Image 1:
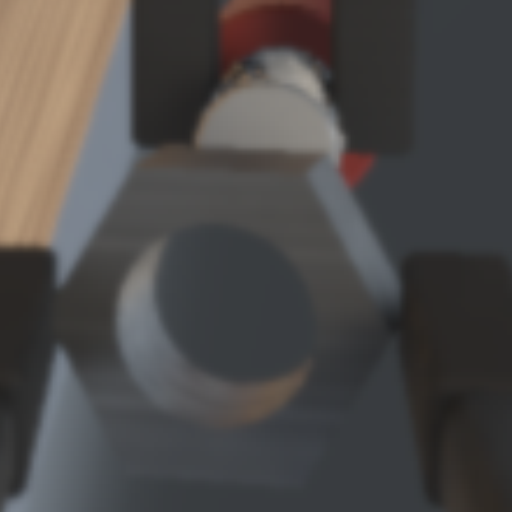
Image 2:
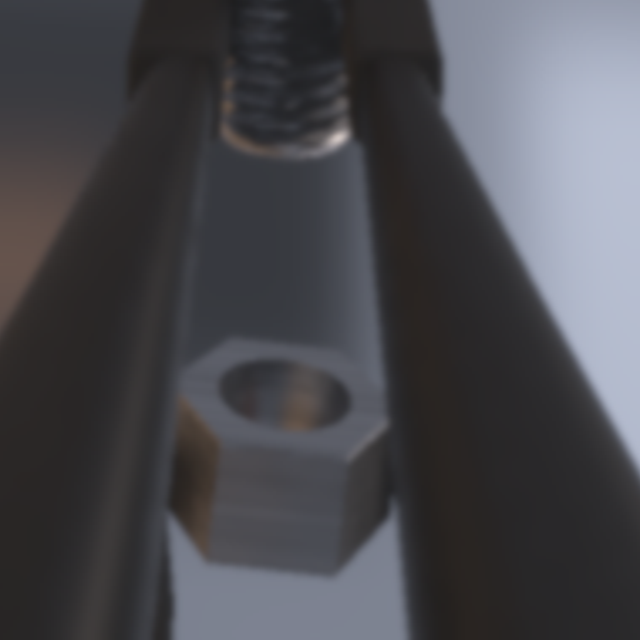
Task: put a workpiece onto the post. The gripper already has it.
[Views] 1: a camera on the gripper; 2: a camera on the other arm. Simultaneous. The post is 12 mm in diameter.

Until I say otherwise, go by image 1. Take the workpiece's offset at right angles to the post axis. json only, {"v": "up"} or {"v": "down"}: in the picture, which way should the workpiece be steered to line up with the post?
{"v": "up"}
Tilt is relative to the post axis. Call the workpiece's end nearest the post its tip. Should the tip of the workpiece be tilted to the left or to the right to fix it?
The tip should be tilted to the left.
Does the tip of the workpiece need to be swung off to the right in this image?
No.
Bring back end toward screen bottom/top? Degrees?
Toward screen bottom, 2.2°
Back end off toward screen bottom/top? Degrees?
Toward screen top, 2.2°
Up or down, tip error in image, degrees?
Down 2.2°
